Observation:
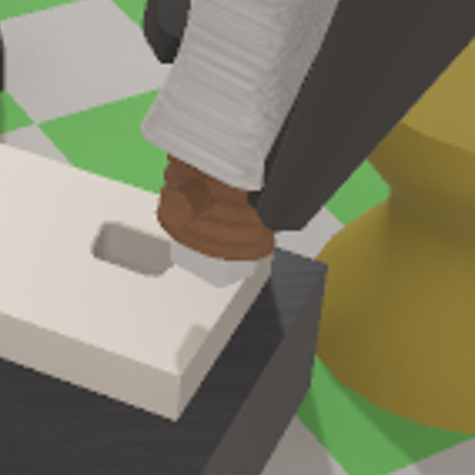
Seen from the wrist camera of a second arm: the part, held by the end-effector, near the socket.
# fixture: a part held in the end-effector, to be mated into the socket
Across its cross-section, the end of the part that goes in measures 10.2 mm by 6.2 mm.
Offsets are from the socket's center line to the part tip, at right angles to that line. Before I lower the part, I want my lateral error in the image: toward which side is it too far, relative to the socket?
The right.
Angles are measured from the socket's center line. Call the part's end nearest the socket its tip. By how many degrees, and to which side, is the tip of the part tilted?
5.3° to the left
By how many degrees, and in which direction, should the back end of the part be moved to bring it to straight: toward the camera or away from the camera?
6.0°, toward the camera
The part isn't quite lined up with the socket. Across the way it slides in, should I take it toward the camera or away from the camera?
away
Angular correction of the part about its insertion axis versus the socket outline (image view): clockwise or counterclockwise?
counterclockwise
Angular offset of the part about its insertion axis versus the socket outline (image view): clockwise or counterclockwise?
clockwise
